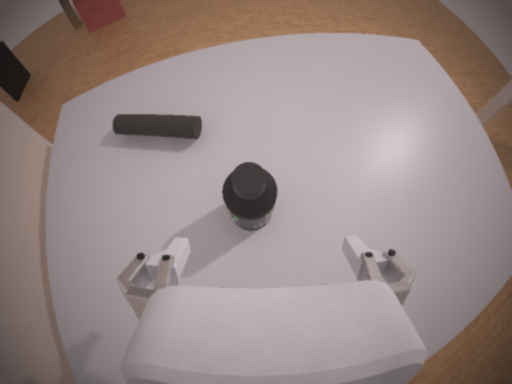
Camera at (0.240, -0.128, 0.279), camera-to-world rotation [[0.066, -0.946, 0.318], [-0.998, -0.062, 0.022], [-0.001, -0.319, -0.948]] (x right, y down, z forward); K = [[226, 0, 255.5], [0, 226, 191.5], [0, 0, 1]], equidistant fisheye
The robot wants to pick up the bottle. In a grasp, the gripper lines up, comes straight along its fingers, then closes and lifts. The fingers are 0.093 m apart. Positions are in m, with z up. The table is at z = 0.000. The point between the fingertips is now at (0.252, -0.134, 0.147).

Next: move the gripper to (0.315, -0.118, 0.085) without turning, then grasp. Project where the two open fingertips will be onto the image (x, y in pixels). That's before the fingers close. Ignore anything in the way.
(201, 182) and (301, 181)

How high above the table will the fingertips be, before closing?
0.085 m

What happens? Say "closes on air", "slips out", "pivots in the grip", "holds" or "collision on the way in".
holds
